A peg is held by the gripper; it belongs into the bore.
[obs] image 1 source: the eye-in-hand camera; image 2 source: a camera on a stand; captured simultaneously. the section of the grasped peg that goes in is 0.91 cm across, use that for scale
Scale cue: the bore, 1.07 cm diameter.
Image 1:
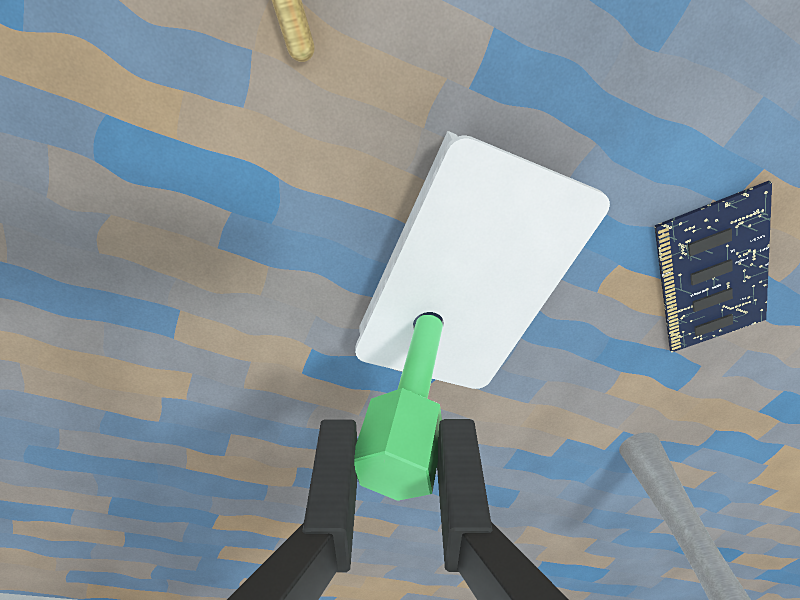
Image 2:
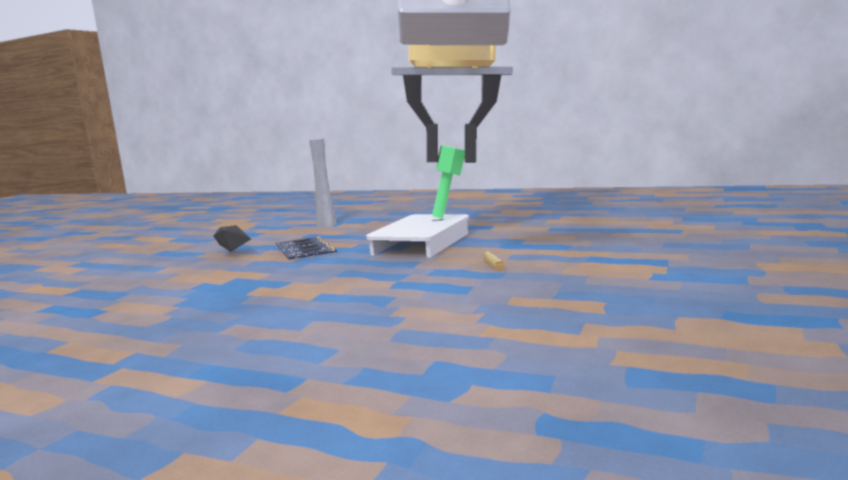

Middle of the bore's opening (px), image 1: (428, 324)
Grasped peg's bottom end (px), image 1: (429, 324)
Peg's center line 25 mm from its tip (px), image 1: (415, 381)
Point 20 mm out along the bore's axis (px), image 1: (436, 364)
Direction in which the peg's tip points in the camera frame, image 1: [0.21, -0.63, 0.75]
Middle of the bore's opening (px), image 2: (437, 220)
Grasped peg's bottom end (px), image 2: (437, 217)
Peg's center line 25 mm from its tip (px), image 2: (444, 187)
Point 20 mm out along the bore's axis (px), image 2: (436, 195)
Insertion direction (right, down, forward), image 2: [0.08, 0.97, 0.22]
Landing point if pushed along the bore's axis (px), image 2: (437, 220)
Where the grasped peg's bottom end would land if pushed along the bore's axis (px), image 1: (428, 320)
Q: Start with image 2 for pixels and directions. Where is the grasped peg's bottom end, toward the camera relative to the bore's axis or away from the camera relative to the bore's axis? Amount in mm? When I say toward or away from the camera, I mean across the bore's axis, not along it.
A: 1.9 mm toward
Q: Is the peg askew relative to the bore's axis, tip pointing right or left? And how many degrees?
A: 17° left
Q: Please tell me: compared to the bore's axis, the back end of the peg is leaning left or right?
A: Right
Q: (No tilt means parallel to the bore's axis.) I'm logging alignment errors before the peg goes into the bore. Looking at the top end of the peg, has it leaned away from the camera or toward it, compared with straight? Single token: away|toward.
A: away
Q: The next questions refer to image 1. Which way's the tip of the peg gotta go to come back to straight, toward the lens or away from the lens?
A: Away
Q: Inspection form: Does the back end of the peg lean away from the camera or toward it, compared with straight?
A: The back end leans 2° away from the camera.
